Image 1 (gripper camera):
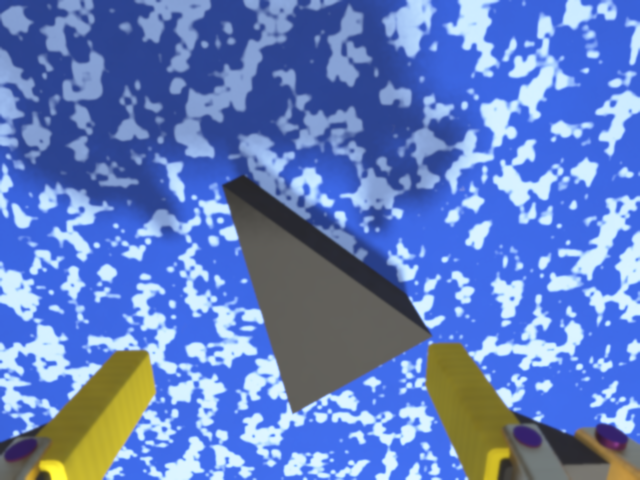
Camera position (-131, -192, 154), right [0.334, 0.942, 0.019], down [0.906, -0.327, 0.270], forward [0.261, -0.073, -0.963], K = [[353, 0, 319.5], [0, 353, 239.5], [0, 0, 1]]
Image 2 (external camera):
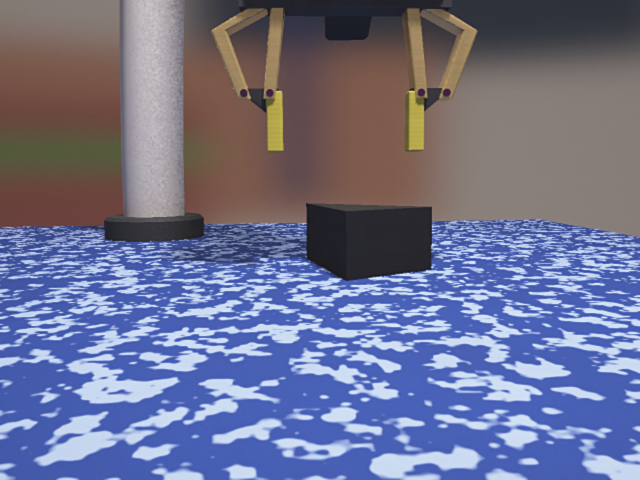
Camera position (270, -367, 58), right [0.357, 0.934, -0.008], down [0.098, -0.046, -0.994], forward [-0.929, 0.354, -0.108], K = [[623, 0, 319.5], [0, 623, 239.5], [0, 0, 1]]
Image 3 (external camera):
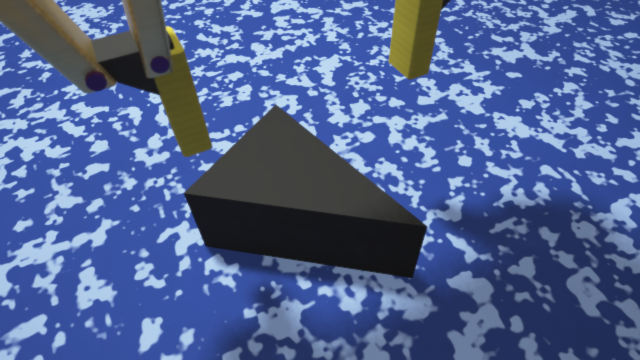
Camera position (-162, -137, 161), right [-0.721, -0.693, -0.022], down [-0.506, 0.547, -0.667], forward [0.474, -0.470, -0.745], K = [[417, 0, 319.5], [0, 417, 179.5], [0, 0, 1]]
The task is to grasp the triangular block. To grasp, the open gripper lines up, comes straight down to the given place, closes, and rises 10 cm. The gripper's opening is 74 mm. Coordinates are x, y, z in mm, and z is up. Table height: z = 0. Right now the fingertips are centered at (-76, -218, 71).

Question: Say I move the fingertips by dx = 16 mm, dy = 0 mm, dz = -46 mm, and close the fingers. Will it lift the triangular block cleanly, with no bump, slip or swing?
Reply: No.
